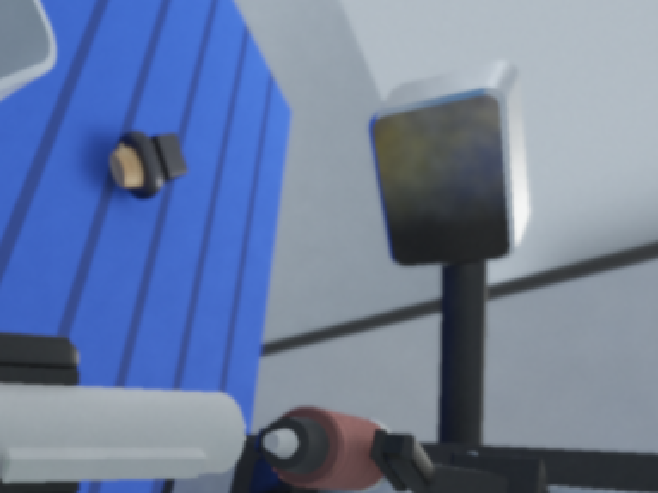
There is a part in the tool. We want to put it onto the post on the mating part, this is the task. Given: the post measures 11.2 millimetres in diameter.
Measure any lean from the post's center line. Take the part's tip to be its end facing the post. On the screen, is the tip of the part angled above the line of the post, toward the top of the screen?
Yes
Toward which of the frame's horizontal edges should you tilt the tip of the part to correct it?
Toward the bottom edge
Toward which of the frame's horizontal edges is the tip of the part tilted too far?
Toward the top edge
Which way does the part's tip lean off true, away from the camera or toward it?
Toward
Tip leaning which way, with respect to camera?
Toward the camera.
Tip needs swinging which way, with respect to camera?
Away from the camera.
